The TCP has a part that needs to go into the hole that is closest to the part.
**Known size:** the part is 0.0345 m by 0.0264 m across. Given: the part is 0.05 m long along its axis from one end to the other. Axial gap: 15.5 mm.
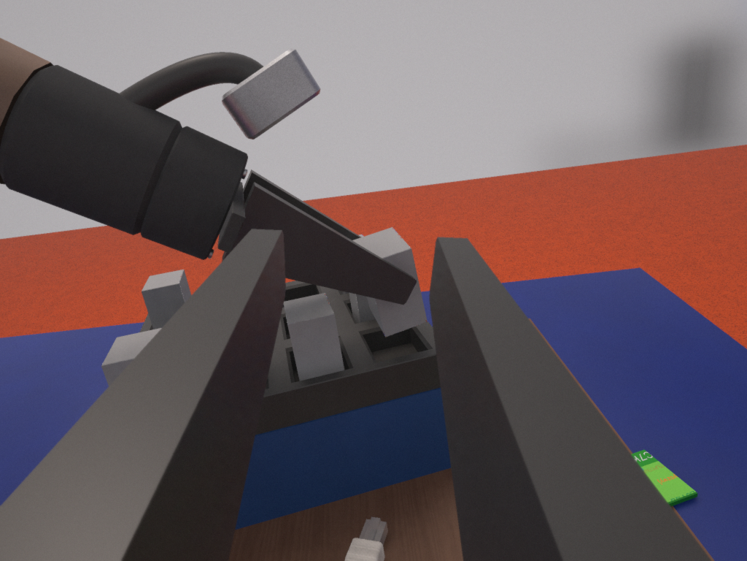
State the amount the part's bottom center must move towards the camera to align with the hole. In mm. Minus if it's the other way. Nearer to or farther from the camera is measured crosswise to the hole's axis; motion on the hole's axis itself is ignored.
1.3

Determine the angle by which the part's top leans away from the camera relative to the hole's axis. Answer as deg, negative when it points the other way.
-9

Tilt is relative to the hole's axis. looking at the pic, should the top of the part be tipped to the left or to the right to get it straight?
right

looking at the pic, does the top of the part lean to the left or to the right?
left

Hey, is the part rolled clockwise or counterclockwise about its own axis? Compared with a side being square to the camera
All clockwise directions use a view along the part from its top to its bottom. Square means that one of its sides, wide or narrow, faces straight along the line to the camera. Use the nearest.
Counterclockwise

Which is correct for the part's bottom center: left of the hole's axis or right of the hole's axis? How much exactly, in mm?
Right, 4.3 mm

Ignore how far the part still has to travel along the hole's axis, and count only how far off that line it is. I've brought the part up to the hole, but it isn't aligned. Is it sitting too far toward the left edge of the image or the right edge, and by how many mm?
The right edge, 4.3 mm

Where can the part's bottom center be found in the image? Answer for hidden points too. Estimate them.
(397, 315)

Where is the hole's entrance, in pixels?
(393, 339)

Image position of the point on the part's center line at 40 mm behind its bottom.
(383, 259)

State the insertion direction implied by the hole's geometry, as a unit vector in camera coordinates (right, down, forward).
[0.13, 0.92, 0.36]

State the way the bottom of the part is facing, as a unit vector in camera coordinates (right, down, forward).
[0.23, 0.84, 0.49]

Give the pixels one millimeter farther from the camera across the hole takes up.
0.8

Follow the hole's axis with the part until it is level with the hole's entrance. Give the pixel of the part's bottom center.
(400, 337)
